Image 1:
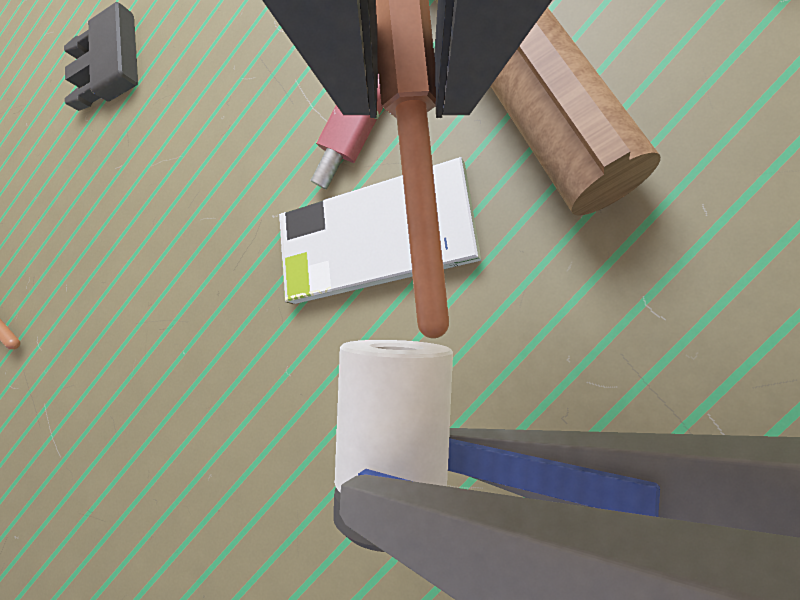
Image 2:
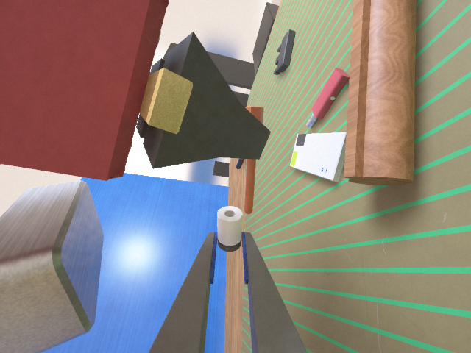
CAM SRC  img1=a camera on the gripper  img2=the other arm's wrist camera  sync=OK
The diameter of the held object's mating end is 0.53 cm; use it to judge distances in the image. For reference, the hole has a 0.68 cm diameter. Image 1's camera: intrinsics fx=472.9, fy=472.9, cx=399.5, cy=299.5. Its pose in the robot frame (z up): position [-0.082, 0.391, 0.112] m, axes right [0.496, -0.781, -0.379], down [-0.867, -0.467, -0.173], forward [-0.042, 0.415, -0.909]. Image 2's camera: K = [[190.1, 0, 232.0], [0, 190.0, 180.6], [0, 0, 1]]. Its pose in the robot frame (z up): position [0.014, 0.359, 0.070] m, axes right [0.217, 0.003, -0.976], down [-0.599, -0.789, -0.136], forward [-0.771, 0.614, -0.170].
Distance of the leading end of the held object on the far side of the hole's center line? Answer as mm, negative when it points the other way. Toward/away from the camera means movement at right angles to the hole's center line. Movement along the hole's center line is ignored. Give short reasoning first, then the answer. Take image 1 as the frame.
Image 1: tip at (434, 338), hole at (396, 346)
Image 2: tip at (248, 213), hole at (229, 213)
Let g be the gap along the axis, d the offset away from image 1's camera, and s the offset to the right in image 1
s ≈ 5.8 mm
In image 1 it looks 1.6 mm out along the axis: 0.99 g + 0.13 d - 0.01 s = 1.6
In image 2 it looks 11.5 mm across the axis (right is positive): 0.9 d + 0.44 s = 11.5
Solving: g = 0.4 mm, d = 9.9 mm
=> 9.9
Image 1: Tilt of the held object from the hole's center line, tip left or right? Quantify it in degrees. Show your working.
Tip at (434, 338)
50 mm back along its center line: (404, 46)
If it were straight, that would be at (448, 29)
The difference has a component of 43.3 px left
At about 6.02 px/mm, that's 43.3 / 6.02 = 7.2 mm
Its rear end leans asin(7.2 / 50) = 8° that way, so its tip points right
=> right, 8 degrees
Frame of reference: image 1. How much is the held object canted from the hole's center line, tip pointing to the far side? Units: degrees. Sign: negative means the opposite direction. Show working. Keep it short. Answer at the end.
If it were straight, the held object would be seen about 84° from end-on
It's seen about 89° from end-on
Its rear end leans 89 - 84 = 5° to the far side, so its tip points to the near side
=> -5
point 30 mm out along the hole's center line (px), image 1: (405, 136)
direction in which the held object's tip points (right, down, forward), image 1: [0.10, 0.99, -0.06]
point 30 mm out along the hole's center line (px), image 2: (230, 169)
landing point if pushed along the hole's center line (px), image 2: (248, 214)
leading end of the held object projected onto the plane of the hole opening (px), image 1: (434, 340)
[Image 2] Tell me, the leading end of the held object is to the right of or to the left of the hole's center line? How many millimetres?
right, 11.5 mm
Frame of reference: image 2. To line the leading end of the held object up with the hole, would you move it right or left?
left
